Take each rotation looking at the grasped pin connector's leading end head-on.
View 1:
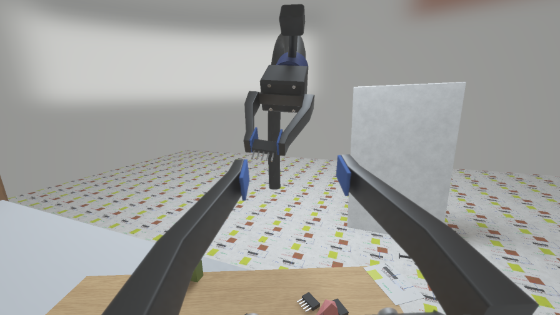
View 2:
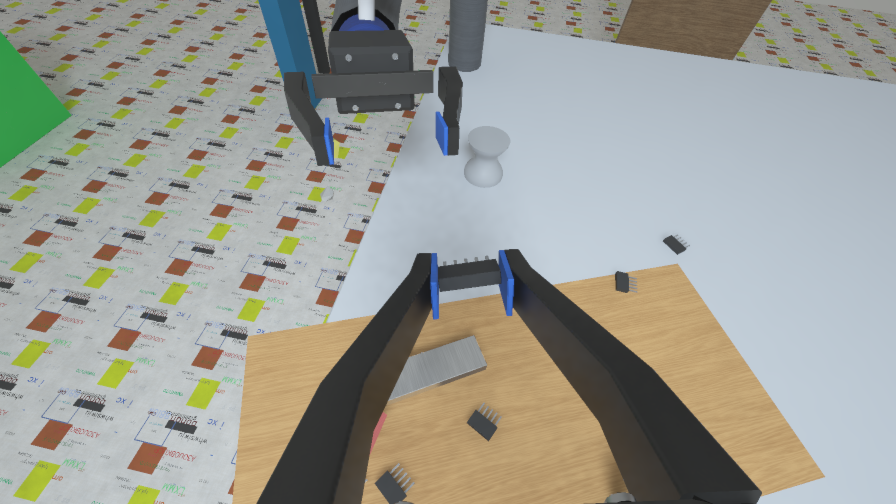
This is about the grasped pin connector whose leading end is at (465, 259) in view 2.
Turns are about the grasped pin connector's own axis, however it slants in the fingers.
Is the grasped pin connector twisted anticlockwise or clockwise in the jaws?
Clockwise

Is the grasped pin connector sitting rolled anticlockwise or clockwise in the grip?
Clockwise

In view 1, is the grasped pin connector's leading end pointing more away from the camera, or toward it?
Toward
